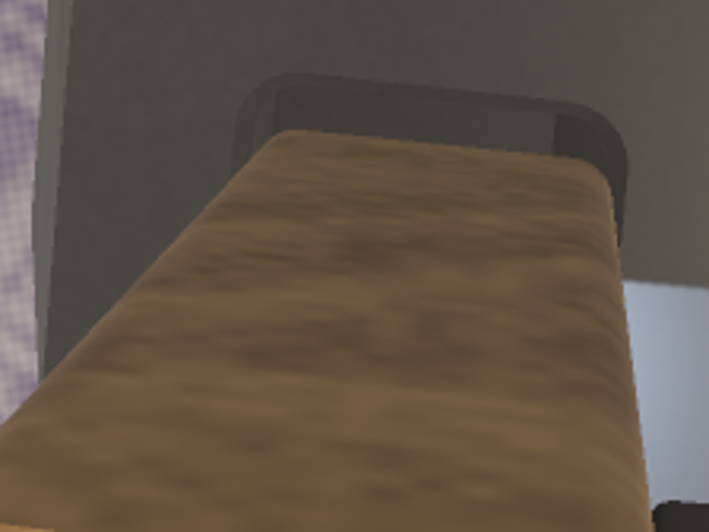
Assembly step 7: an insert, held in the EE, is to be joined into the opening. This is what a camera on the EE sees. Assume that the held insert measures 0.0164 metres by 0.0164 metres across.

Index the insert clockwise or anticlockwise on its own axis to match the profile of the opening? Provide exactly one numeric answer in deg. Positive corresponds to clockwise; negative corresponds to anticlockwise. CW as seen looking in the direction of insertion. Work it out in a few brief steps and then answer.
Across its tip, its midline runs from [246, 304] to [604, 346]
Matched to the opening, that would run from [247, 299] to [603, 352]
So it's rolled about 2° anticlockwise
Answer: 2

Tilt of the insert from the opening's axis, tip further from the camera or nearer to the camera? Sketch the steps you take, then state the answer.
If it were straight, the insert would be seen about 23° from end-on
It's seen about 13° from end-on
Its tail end leans 23 - 13 = 10° nearer to the camera, so its tip points further from the camera
Answer: further

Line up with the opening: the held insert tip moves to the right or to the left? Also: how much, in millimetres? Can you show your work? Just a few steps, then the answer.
Tip at [423, 325], opening at [417, 277]
Gap along the axis ≈ 5.5 mm
Pushed straight in, it lands at [422, 278]
Its miss has a component of 4.3 px to the right
Scale that way ≈ 20.65 px/mm
Offset = 4.3 / 20.65 = 0.2 mm
Answer: left, 0.2 mm

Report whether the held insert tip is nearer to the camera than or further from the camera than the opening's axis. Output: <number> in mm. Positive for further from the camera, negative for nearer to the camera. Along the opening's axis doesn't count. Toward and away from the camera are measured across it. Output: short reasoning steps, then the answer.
Tip at [423, 325], opening at [417, 277]
Gap along the axis ≈ 5.5 mm
Pushed straight in, it lands at [422, 278]
Its miss has a component of 0.4 px further from the camera
Scale that way ≈ 20.06 px/mm
Offset = 0.4 / 20.06 = 0.0 mm
Answer: 0.0
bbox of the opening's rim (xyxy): [228, 86, 612, 469]
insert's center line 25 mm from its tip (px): [376, 490]
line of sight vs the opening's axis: 22 degrees
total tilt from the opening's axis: 11 degrees
